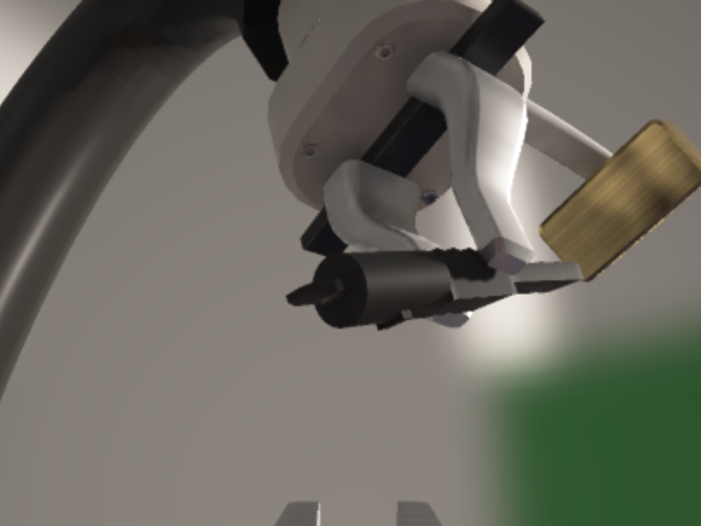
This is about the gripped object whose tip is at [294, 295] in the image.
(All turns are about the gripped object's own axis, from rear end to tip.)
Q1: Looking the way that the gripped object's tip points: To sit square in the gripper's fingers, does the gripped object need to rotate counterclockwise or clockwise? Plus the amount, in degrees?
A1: 19.6 deg clockwise
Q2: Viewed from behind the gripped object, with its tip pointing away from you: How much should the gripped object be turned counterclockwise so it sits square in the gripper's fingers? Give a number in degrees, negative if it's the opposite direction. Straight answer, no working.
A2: -19.6
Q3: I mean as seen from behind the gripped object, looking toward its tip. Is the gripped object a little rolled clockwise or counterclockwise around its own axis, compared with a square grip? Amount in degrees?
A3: 19.6 deg counterclockwise
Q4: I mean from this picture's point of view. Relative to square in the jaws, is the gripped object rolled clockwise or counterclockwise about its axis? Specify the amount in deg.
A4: 19.6 deg clockwise
